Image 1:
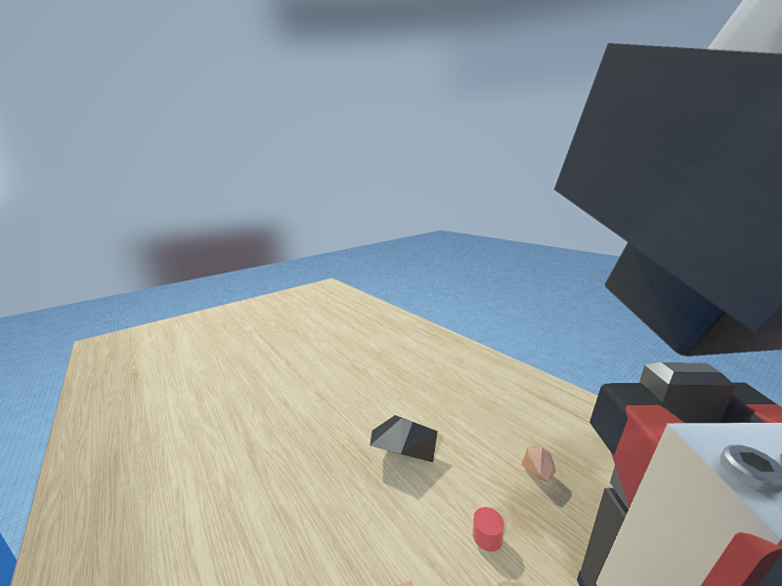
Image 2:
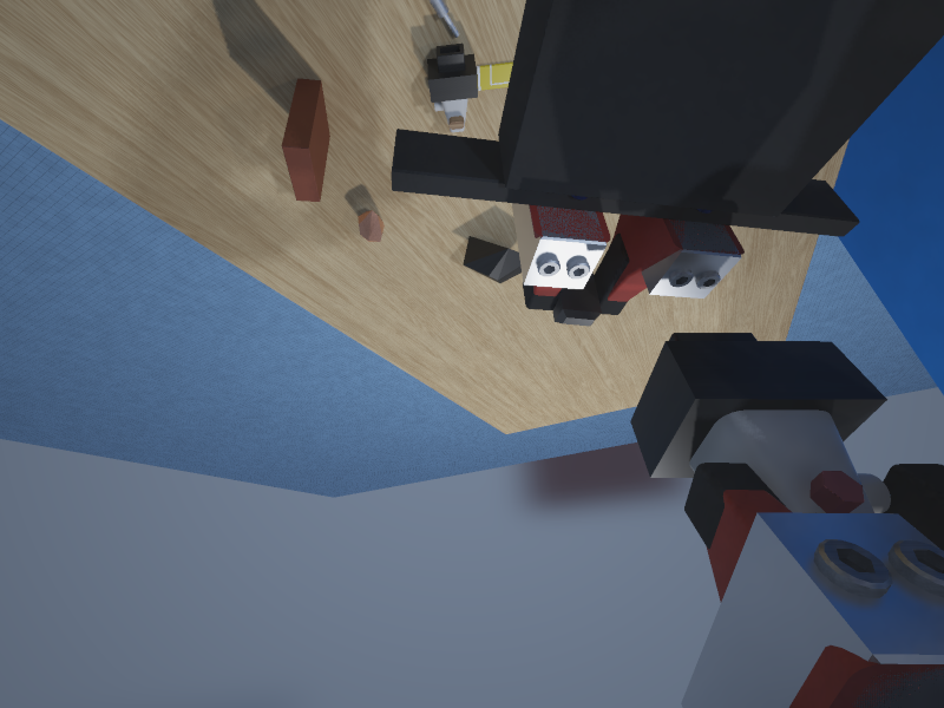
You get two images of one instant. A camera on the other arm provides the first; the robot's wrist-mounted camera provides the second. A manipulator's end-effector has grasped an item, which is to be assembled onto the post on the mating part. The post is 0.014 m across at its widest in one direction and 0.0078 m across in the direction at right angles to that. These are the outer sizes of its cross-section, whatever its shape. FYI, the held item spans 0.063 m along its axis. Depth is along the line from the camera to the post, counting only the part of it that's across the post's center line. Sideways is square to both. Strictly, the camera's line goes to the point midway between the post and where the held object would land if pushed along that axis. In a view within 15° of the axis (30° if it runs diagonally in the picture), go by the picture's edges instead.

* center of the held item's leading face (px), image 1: (701, 313)
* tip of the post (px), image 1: (690, 367)
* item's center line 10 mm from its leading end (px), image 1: (750, 253)
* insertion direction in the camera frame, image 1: [0.00, 0.94, 0.34]
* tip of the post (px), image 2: (578, 322)
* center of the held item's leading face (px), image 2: (701, 352)
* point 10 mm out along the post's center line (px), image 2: (583, 347)
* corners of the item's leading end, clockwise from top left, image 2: (671, 331), (753, 331), (728, 372), (654, 371)
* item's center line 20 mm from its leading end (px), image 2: (735, 409)
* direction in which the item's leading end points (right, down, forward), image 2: [0.01, -0.68, 0.73]
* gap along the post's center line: 22.9 mm
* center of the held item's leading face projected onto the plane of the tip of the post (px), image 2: (679, 287)
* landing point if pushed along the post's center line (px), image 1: (658, 440)

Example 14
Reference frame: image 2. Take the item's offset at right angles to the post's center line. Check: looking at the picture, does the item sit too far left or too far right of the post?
Too far right

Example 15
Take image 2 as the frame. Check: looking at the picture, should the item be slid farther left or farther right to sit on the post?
Farther left

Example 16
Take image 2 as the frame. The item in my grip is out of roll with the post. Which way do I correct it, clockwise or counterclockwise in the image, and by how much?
Clockwise, by 10°.

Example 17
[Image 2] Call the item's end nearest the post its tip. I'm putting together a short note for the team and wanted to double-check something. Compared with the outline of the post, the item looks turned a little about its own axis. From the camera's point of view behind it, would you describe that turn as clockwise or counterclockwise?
Counterclockwise

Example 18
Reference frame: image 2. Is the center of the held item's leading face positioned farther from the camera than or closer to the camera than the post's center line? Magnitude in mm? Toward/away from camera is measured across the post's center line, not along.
4.9 mm closer

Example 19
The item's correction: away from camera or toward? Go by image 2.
Away from the camera.

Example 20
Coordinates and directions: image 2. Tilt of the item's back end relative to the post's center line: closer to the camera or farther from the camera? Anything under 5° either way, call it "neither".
closer

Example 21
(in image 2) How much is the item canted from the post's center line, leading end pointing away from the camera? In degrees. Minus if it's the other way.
16

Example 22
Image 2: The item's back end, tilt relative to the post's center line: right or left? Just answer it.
right

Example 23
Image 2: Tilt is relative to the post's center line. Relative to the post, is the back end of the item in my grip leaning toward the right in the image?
Yes

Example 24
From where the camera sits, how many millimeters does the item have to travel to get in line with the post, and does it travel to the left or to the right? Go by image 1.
0.9 mm, to the right

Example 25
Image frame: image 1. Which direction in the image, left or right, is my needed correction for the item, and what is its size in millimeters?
Right, 0.9 mm
